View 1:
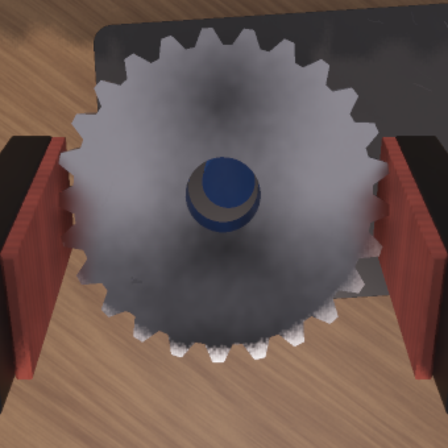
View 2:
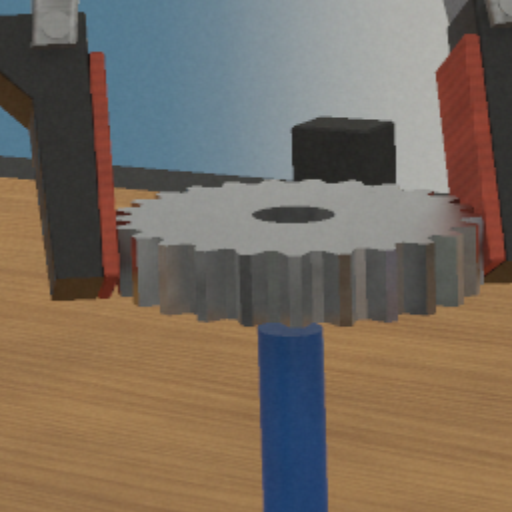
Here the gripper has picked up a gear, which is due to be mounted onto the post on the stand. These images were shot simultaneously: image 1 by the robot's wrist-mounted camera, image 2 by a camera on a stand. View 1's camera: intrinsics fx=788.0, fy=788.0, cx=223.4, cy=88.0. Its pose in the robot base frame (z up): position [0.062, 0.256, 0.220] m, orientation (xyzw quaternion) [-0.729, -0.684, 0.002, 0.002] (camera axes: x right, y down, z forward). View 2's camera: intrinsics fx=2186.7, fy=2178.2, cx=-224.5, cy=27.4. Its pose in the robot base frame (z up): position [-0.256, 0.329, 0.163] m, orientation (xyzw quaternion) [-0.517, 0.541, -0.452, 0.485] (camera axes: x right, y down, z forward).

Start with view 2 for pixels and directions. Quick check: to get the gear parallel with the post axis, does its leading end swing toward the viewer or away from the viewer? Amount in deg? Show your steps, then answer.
Leading end at (295, 281)
10 mm back along its center line: (293, 218)
If it were straight, that would be at (293, 218)
The difference has a component of 0.0 px toward the viewer
At about 1.37 px/mm, that's 0.0 / 1.37 = 0.0 mm
Its tail end leans asin(0.0 / 10) = 0° that way
=> 0°
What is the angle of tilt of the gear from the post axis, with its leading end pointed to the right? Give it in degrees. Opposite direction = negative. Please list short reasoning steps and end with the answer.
Leading end at (295, 281)
10 mm back along its center line: (293, 218)
If it were straight, that would be at (293, 218)
The difference has a component of 0.0 px to the left
At about 6.6 px/mm, that's 0.0 / 6.6 = 0.0 mm
Its tail end leans asin(0.0 / 10) = 0° that way
=> 0
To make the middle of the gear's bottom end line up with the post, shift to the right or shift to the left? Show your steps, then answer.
Leading end at (295, 281), post at (290, 328)
Gap along the axis ≈ 7.4 mm
Pushed straight on, it lands at (296, 327)
Its miss has a component of 6.5 px to the right
Scale that way ≈ 6.56 px/mm
Offset = 6.5 / 6.56 = 1.0 mm
=> left
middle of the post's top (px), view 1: (228, 181)
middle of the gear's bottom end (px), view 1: (223, 187)
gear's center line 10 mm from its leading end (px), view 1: (223, 194)
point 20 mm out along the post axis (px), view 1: (229, 195)
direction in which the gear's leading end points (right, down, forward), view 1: [0.00, 0.01, 1.00]
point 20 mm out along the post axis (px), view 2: (286, 203)
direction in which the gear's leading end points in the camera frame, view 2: [0.06, 0.99, 0.12]
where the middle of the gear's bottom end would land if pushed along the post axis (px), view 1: (223, 182)
